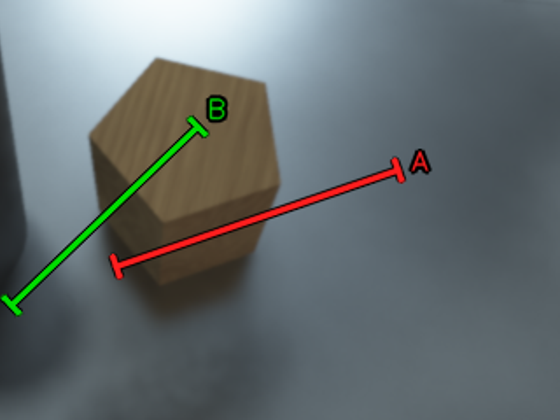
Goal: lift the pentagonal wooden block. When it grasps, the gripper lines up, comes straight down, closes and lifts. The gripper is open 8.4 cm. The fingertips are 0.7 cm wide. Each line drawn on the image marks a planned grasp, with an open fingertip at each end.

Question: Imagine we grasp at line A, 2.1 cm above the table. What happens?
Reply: A finger catches its edge, and pushes it aside.
